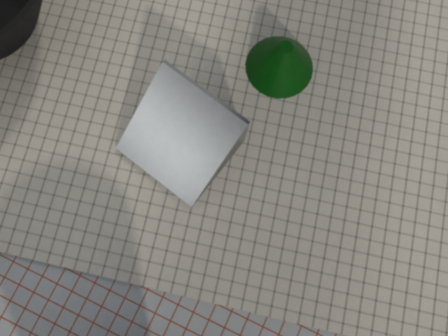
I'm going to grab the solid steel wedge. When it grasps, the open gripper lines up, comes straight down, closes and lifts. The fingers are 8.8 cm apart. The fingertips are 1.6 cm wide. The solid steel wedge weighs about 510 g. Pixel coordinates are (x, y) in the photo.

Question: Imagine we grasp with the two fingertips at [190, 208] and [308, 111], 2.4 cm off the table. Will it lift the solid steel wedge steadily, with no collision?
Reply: No.
